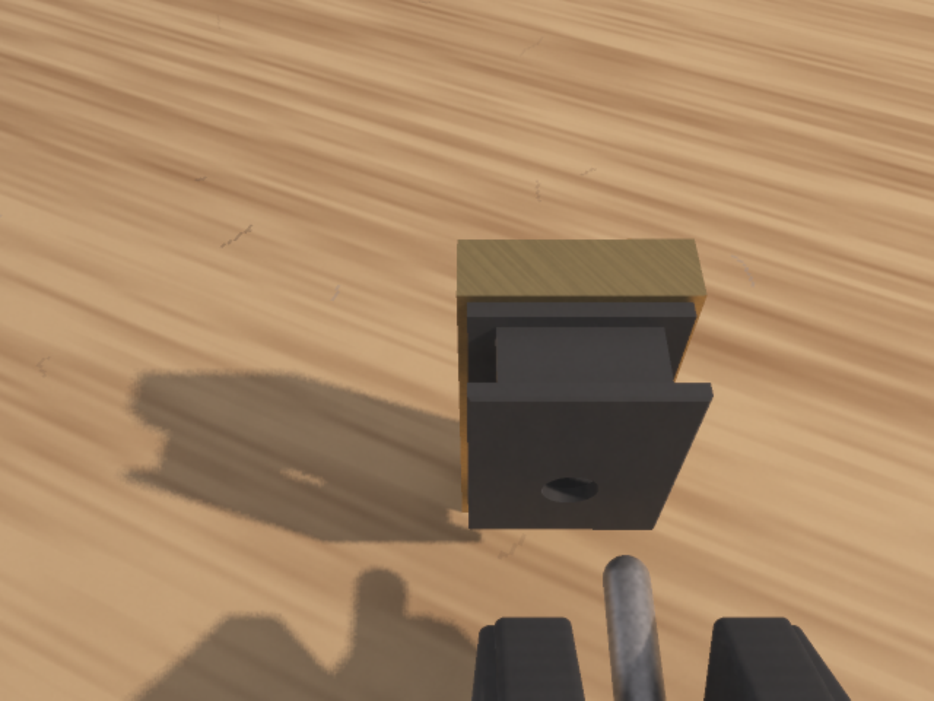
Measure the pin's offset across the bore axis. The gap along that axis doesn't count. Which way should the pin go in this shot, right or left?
It should go left.

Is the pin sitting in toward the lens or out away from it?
out

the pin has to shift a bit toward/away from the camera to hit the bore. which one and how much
toward, 4.8 mm
